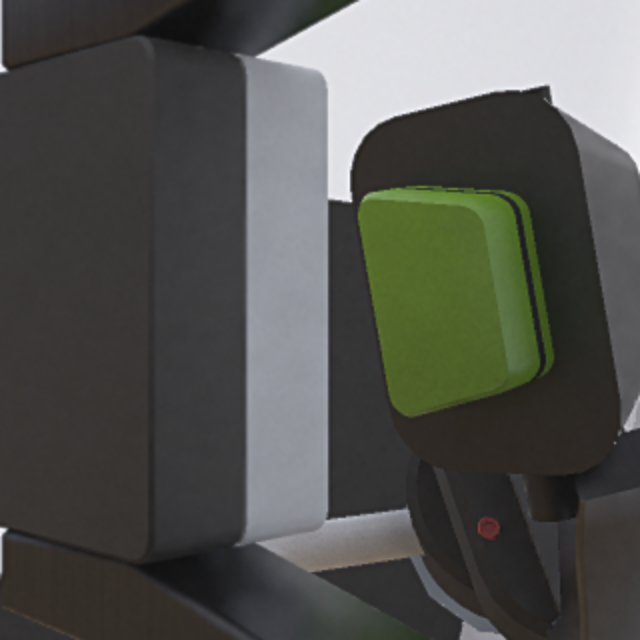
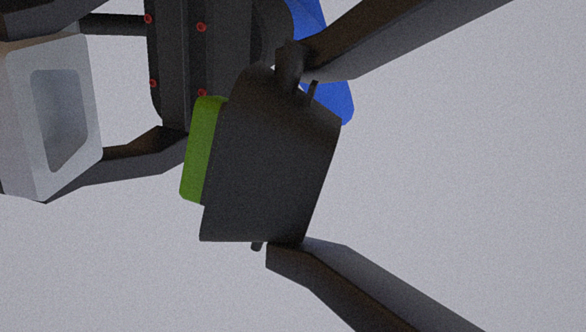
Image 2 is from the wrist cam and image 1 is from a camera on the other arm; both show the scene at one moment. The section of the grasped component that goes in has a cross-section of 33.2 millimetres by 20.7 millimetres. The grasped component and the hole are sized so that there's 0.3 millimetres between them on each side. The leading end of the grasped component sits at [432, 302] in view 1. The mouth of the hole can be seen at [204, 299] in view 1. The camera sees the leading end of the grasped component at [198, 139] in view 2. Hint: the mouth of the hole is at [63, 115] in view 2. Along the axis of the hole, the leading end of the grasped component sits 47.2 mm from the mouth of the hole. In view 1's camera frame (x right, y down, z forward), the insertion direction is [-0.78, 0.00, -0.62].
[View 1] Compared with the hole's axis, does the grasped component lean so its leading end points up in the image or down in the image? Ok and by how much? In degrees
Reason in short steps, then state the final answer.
Leading end at [432, 302]
30 mm back along its center line: [542, 270]
If it were straight, that would be at [545, 302]
The difference has a component of 32.0 px up in the image
At about 6.43 px/mm, that's 32.0 / 6.43 = 5.0 mm
Its tail end leans asin(5.0 / 30) = 10° that way, so its leading end points down in the image
=> Down, 10°
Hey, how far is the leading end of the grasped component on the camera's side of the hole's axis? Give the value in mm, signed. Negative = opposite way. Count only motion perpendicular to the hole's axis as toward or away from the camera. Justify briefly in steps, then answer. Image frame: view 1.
View 1: leading end at [432, 302], hole at [204, 299]
View 2: leading end at [198, 139], hole at [63, 115]
Let g be the gap along the axis, d the offset away from view 1's camera, and s the offset downward in view 1
s ≈ 0.3 mm
In view 1 it looks 31.5 mm out along the axis: 0.71 g - 0.71 d = 31.5
In view 2 it looks 0.8 mm across the axis (down is positive): 0.44 d - 0.9 s = 0.8
Solving: g = 46.8 mm, d = 2.4 mm
=> -2.4
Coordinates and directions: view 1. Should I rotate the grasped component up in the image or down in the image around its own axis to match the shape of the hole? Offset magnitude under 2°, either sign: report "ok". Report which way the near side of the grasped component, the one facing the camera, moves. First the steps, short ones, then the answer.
Across its leading end, its midline runs from [413, 193] to [450, 410]
Matched to the hole, that would run from [421, 192] to [442, 410]
So it's rolled about 5° up in the image
=> Down
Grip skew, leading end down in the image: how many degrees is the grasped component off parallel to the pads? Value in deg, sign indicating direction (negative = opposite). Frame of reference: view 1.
+15
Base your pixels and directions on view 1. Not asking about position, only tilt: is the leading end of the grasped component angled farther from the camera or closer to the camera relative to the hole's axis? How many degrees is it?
Closer, 1°
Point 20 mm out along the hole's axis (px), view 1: [319, 299]
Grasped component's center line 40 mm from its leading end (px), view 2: [322, 180]
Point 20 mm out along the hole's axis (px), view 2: [120, 124]
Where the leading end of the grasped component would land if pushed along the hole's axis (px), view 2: [58, 117]
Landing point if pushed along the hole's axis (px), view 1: [188, 302]
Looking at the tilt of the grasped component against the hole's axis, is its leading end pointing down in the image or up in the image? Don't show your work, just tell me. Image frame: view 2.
Up
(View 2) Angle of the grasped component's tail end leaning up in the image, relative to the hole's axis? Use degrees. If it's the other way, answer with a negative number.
-9
